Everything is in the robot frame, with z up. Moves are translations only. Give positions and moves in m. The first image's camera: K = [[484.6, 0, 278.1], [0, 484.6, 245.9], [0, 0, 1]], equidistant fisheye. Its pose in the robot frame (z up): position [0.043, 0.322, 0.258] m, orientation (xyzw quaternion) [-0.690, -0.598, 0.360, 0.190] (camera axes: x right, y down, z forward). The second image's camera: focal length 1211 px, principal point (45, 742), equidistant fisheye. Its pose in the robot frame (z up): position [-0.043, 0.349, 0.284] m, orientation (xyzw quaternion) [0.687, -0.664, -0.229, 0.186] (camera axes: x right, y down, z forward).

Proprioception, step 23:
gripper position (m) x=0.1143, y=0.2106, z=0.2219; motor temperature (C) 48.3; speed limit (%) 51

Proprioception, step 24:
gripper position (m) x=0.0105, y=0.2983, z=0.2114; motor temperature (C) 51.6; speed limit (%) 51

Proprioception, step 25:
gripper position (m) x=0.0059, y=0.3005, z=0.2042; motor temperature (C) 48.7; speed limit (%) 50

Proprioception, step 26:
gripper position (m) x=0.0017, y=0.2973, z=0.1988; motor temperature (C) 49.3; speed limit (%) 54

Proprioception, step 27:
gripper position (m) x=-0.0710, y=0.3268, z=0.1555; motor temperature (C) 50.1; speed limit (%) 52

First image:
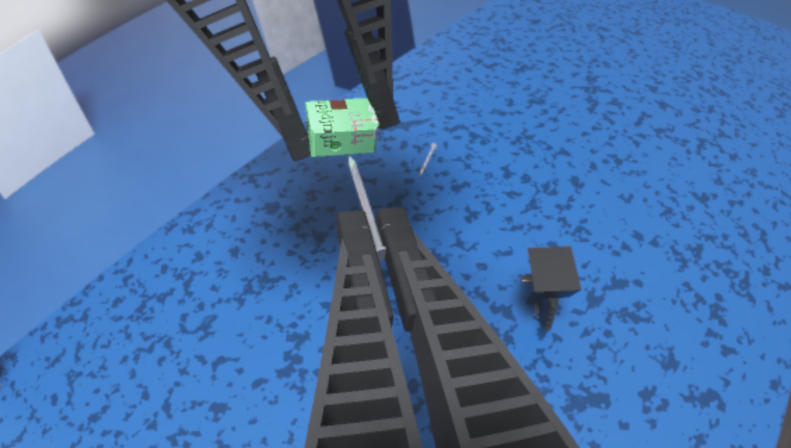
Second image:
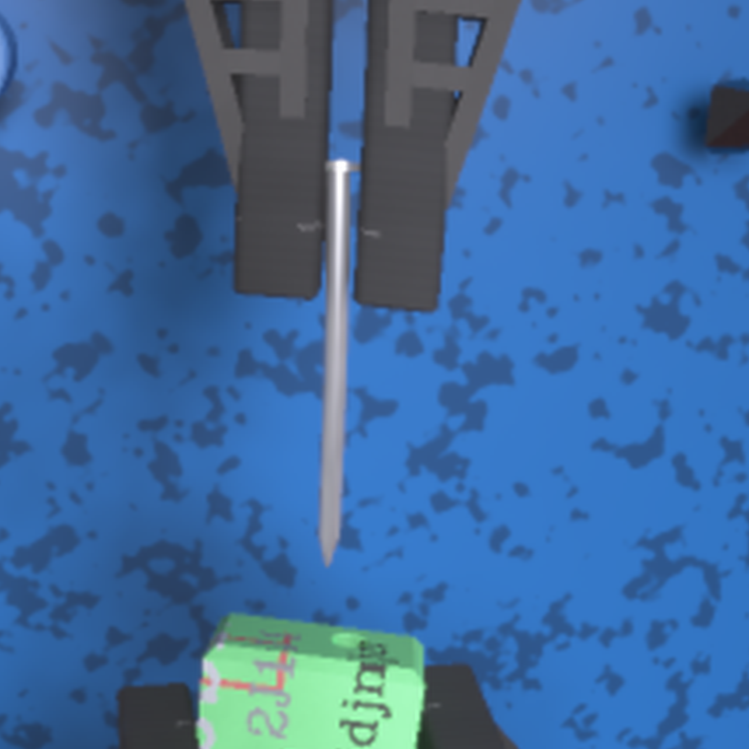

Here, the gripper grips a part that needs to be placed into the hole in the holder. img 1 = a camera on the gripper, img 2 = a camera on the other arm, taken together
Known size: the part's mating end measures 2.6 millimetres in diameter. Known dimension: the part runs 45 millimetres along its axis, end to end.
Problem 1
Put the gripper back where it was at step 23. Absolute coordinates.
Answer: x=0.1143, y=0.2106, z=0.2219
